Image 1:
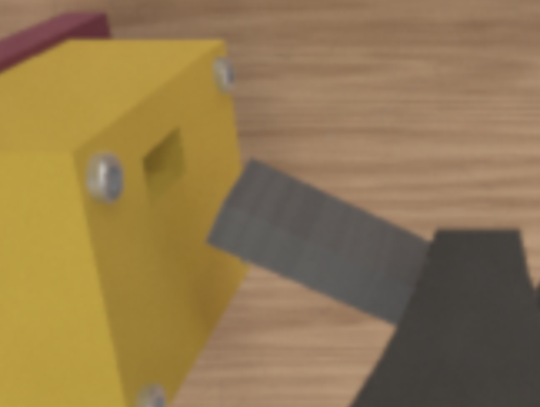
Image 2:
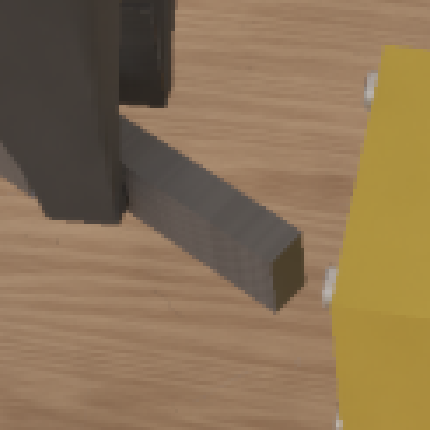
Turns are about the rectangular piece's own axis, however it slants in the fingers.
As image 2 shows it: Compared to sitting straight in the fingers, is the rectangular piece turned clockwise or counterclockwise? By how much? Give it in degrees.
counterclockwise, 6°
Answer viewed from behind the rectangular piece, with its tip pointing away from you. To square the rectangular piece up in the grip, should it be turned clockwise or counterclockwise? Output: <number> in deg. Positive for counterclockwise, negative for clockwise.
+6
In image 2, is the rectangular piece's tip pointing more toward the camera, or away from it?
toward
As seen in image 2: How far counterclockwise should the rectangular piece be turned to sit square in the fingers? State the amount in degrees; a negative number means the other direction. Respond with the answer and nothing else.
-6
